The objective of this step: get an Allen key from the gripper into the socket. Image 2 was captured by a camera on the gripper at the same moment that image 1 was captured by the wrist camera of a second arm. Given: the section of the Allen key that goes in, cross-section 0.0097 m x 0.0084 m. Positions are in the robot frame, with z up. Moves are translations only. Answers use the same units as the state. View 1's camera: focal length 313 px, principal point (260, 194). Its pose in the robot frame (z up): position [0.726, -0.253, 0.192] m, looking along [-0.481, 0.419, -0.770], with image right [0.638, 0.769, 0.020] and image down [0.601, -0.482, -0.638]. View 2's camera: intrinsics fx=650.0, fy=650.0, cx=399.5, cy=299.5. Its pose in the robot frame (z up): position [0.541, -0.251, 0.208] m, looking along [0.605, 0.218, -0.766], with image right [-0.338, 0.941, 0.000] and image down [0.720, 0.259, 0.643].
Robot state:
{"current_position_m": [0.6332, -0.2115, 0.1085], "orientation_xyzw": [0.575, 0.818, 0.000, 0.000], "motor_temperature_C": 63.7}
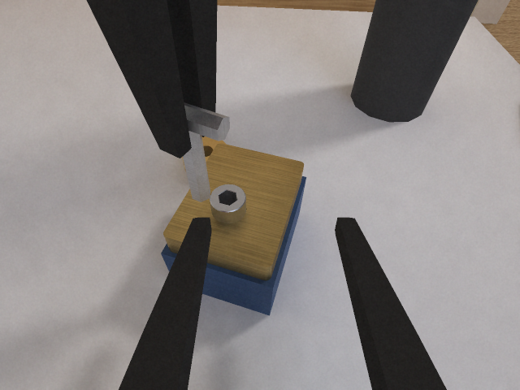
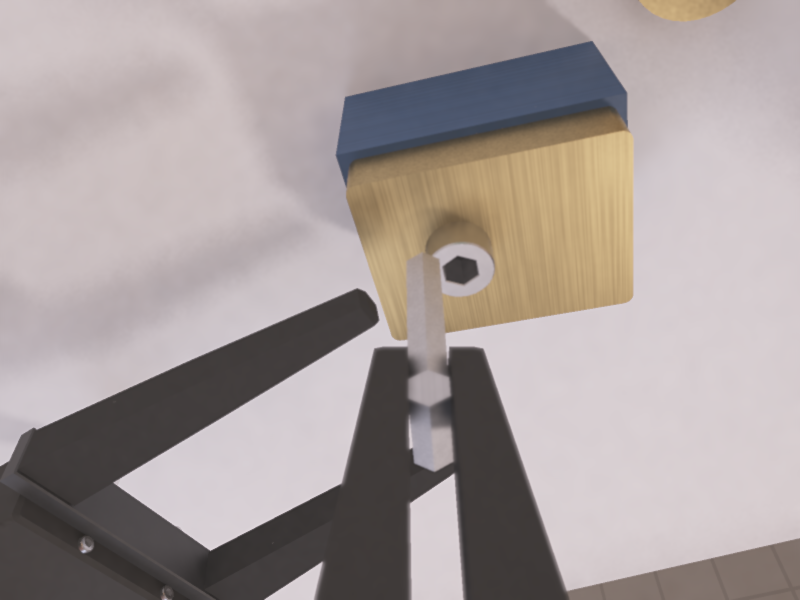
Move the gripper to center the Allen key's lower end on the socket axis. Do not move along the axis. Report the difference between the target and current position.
[0.0036, 0.0126, 0.0000]

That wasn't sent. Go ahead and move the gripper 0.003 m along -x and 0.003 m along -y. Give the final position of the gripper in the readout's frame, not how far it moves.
[0.6302, -0.2145, 0.1085]
